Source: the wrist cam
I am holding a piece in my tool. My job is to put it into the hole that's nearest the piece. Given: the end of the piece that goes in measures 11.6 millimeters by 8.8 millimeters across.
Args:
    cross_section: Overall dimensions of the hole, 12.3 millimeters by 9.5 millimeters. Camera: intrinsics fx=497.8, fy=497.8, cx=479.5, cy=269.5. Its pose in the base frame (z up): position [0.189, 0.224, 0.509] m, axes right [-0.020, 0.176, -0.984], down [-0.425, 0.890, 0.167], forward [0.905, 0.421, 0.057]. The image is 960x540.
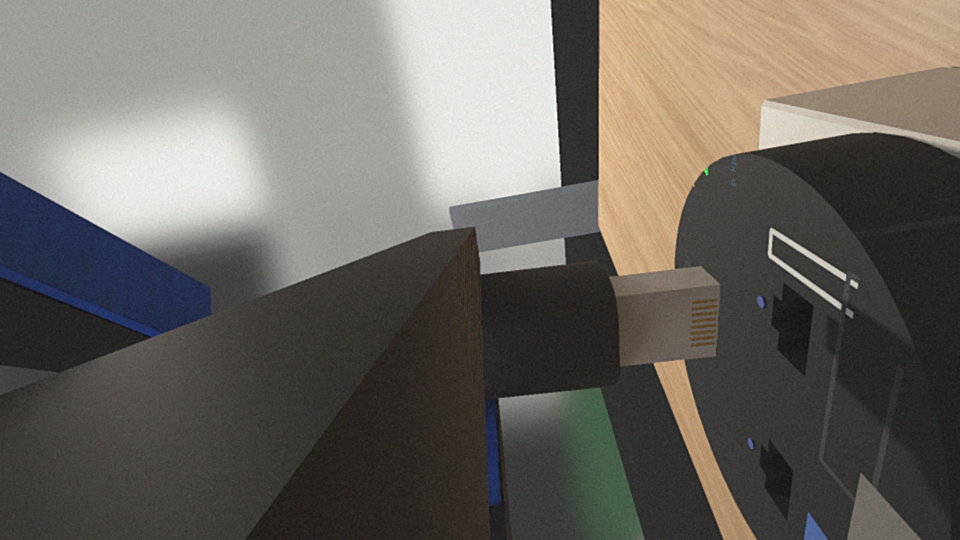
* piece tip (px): [709, 310]
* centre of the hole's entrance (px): [794, 329]
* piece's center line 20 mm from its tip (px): [574, 325]
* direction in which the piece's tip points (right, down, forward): [0.99, -0.12, -0.05]
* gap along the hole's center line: 12 mm
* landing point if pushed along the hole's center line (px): [793, 297]
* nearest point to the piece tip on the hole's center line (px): [712, 342]
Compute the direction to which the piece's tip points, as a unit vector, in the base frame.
[-0.01, 0.05, -1.00]
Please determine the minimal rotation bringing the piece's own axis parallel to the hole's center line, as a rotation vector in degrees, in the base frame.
[-3, -1, 0]
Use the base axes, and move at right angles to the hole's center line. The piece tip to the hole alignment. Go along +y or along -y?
+y
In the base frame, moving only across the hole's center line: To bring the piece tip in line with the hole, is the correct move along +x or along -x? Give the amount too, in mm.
1 mm -x
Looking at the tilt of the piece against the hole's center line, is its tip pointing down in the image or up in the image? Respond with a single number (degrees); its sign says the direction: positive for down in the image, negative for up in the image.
3
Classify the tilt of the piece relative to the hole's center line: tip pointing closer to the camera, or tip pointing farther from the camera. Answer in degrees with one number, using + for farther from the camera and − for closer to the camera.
1
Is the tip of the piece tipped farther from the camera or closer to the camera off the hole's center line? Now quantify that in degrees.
1 degree farther
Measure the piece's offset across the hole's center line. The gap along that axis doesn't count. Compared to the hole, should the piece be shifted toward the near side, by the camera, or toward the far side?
Toward the far side, 2 mm.
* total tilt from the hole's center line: 3 degrees
